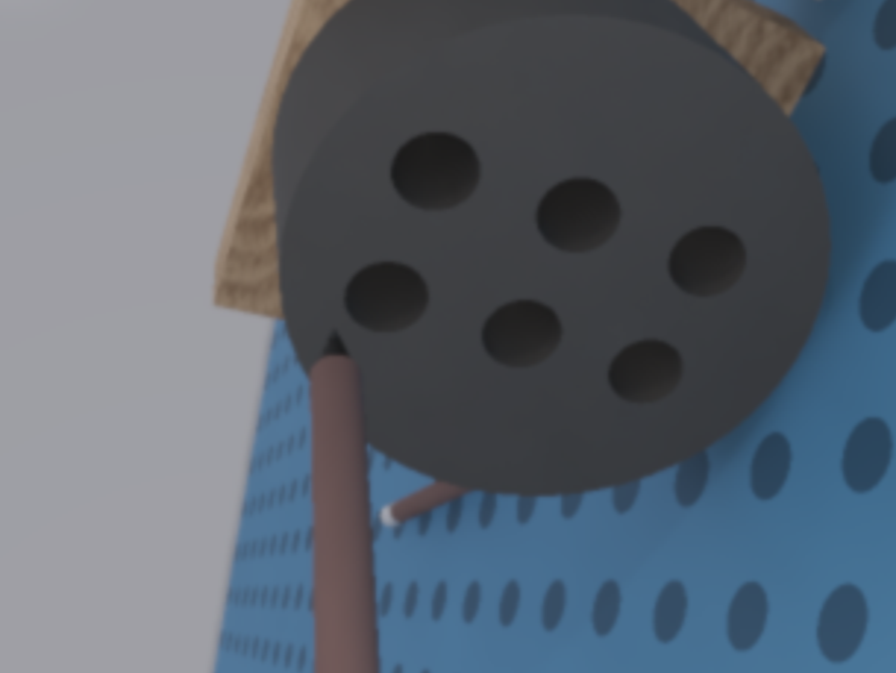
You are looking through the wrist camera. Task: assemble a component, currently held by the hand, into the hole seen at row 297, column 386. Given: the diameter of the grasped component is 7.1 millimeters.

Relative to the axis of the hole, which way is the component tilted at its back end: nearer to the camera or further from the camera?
further

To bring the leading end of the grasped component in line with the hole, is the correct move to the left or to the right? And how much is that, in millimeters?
right, 8.4 mm

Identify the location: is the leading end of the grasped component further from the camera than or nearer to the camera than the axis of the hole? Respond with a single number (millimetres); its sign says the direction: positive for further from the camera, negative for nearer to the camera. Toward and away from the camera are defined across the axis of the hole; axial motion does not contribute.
-1.9

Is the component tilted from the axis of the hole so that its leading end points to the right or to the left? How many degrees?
right, 2°

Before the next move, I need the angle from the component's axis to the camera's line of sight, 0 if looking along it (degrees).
35°

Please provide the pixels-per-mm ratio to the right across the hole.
6.6

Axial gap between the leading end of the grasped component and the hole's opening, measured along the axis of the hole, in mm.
10.7 mm

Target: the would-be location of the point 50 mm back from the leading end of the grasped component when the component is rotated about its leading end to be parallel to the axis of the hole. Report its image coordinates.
[360, 565]

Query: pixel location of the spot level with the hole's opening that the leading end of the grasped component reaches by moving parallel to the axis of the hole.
[329, 294]
